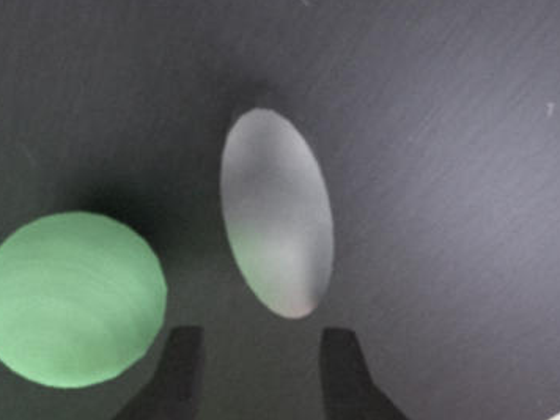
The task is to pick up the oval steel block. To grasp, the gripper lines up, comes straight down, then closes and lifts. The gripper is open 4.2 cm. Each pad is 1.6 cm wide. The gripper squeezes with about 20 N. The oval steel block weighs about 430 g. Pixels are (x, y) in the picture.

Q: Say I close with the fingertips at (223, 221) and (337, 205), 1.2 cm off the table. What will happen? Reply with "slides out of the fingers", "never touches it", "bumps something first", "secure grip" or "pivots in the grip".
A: secure grip
